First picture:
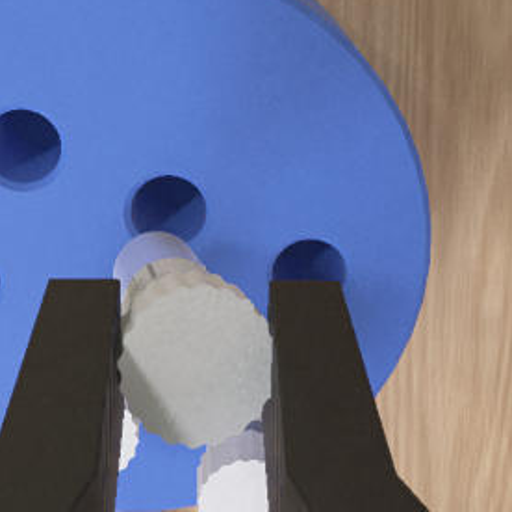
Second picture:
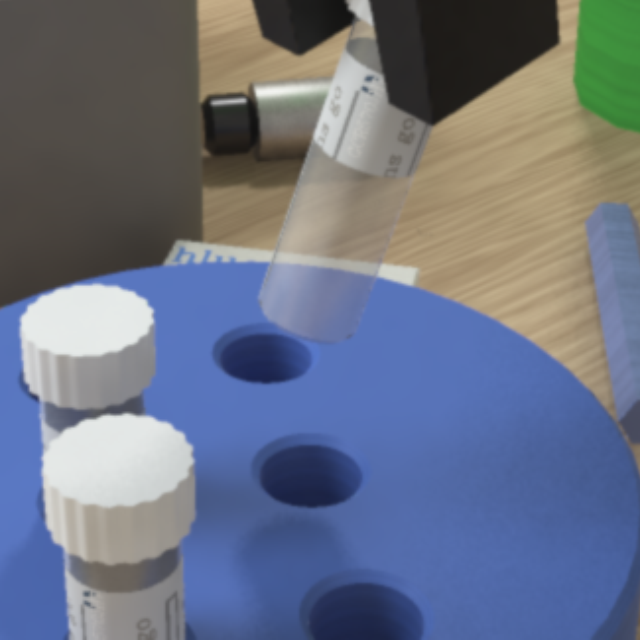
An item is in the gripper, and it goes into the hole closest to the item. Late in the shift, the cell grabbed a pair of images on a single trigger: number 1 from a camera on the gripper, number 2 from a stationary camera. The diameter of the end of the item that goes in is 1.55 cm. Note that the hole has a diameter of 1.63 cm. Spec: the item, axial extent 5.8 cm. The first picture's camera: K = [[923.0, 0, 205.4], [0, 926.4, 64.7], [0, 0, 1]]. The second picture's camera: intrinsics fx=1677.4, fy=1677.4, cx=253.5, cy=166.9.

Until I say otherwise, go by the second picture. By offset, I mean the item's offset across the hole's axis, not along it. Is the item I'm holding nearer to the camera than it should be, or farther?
It's farther than it should be.
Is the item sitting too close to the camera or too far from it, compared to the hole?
Too far
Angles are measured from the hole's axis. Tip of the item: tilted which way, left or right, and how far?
17° to the left
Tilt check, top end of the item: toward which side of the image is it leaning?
Right
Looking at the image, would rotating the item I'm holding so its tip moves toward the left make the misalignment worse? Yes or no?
Yes
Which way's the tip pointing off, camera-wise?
Toward the camera.
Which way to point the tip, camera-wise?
Away from the camera.
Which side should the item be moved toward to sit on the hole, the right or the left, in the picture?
right
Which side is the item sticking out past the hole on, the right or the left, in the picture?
left
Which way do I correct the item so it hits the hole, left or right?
right
